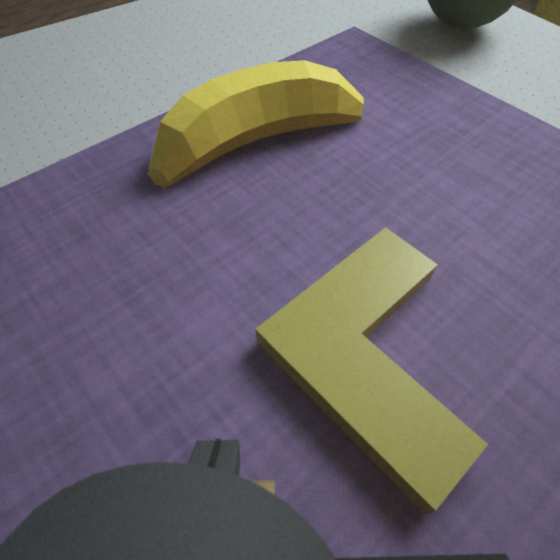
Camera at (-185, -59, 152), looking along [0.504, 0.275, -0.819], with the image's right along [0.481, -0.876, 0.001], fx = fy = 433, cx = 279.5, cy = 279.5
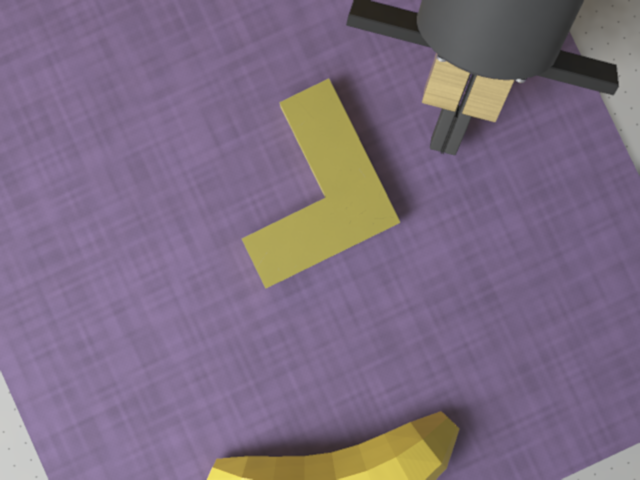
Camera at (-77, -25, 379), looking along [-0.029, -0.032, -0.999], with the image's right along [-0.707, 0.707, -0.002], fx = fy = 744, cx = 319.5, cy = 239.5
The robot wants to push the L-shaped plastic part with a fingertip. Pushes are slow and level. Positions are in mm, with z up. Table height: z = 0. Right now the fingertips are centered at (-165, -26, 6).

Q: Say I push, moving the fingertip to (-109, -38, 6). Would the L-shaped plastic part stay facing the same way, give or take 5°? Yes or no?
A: No
